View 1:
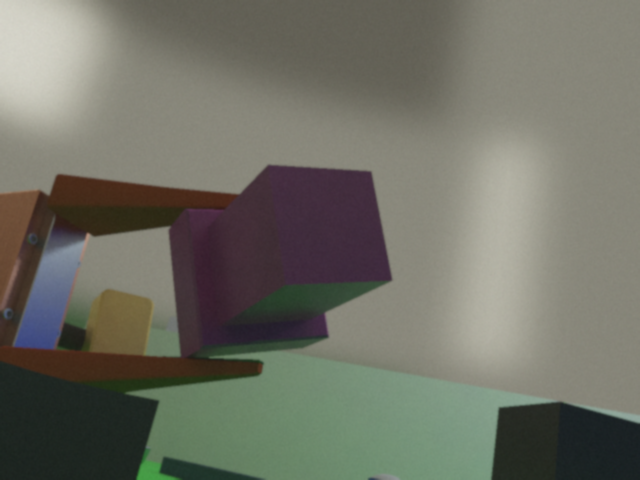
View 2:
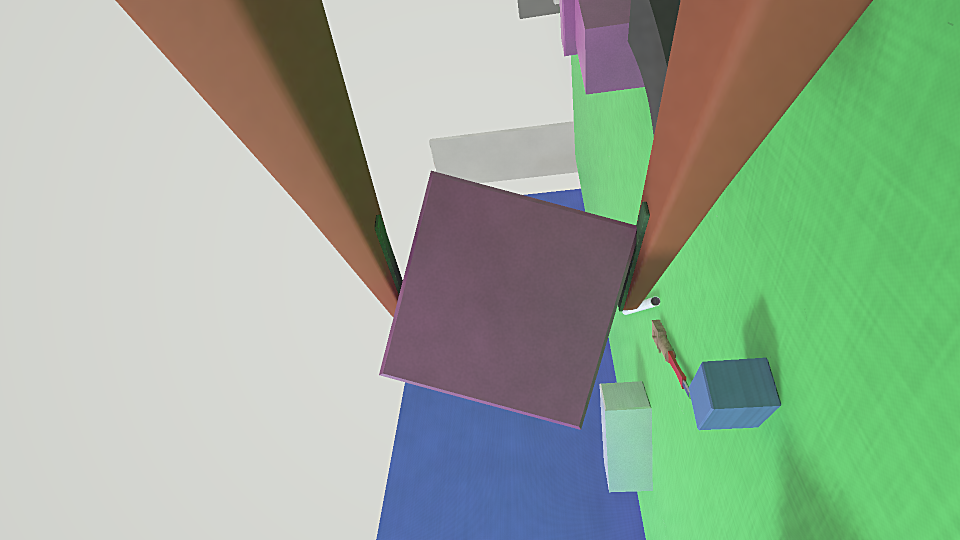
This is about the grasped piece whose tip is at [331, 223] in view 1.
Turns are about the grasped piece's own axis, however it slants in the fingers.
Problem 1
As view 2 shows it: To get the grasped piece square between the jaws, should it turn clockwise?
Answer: No

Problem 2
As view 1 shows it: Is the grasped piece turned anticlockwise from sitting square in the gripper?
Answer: Yes

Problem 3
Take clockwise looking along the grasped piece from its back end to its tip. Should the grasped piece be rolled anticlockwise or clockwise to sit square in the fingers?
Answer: Anticlockwise

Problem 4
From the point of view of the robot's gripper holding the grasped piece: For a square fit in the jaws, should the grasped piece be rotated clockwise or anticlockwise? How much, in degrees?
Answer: 17.6° anticlockwise
